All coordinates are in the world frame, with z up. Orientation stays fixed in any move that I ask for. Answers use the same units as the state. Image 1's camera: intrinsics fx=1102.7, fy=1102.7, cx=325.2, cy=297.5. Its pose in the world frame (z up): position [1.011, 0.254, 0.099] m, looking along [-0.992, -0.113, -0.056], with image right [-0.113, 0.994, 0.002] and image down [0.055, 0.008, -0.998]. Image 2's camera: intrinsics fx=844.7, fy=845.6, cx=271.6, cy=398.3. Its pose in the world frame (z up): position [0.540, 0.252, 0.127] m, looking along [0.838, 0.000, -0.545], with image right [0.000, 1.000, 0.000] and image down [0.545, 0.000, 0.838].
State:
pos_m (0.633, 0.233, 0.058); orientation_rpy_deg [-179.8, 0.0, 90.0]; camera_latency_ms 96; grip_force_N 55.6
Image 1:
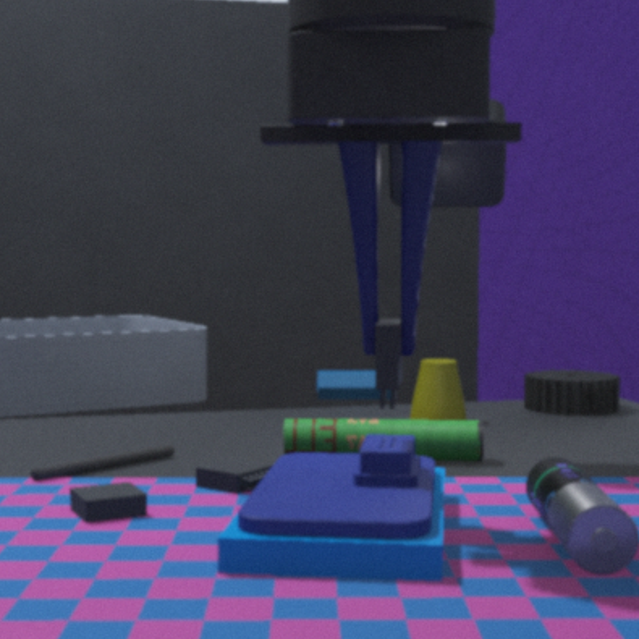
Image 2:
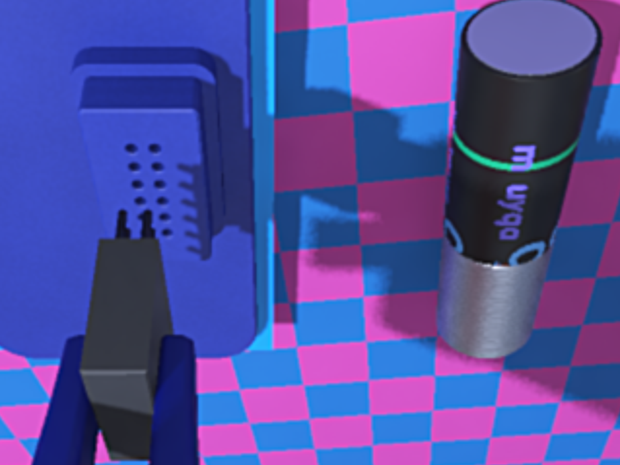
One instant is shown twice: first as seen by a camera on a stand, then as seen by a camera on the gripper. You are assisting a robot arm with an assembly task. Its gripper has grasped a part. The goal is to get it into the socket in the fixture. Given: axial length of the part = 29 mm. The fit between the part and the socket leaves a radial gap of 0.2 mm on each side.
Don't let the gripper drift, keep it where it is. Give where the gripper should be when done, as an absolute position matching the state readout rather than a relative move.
(0.633, 0.233, 0.058)

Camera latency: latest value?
96 ms
